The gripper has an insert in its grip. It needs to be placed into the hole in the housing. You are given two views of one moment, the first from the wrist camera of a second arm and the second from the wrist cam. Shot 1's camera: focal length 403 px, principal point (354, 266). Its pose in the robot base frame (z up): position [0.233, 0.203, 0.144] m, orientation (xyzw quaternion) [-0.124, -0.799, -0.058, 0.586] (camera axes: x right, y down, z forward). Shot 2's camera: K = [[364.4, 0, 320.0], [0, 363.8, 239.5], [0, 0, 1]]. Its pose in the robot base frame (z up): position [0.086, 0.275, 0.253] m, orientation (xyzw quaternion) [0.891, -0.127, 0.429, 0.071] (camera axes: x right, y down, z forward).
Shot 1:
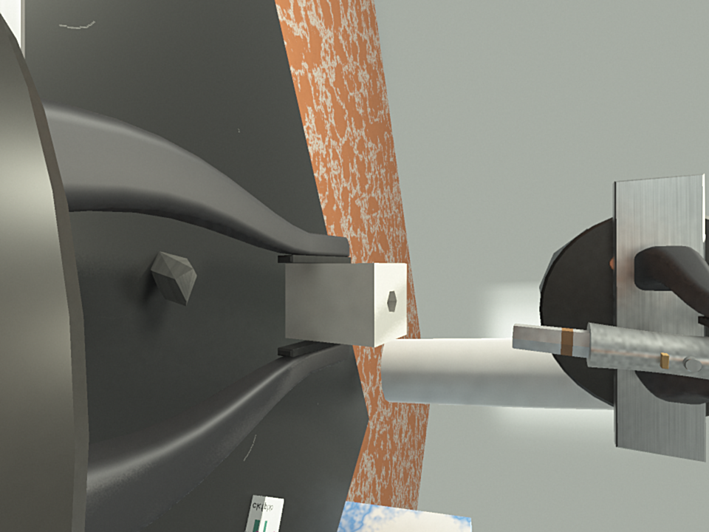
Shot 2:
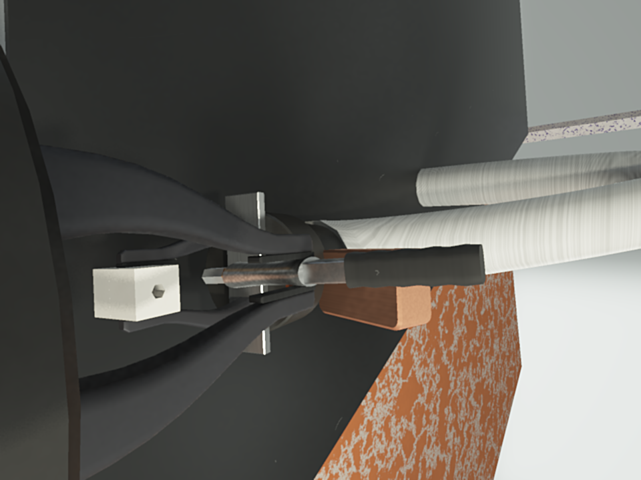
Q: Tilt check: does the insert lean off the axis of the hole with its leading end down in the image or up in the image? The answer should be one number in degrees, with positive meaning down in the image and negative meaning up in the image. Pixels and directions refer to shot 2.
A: 2

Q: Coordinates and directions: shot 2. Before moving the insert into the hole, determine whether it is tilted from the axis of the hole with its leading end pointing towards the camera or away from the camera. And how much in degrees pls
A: 2° away

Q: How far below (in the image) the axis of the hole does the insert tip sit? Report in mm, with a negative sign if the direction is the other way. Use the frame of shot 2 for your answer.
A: -5.7

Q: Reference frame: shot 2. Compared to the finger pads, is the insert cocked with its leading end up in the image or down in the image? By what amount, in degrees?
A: 3° down

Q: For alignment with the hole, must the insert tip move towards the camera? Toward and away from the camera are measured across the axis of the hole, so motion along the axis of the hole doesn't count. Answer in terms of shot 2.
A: no

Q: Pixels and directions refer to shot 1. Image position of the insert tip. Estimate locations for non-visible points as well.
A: (513, 335)

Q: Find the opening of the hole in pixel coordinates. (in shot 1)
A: (392, 301)

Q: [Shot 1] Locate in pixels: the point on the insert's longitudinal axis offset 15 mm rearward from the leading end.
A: (597, 345)

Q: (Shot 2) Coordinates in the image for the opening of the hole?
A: (158, 291)

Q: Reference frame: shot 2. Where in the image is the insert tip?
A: (208, 276)

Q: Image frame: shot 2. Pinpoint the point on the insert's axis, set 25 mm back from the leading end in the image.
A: (268, 273)

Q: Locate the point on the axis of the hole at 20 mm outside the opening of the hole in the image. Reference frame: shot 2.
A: (198, 292)

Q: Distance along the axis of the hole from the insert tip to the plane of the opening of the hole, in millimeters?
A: 26.5 mm

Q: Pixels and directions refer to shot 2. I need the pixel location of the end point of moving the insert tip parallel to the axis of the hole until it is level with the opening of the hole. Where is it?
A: (154, 275)

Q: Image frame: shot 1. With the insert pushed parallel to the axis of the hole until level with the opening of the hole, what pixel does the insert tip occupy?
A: (394, 326)
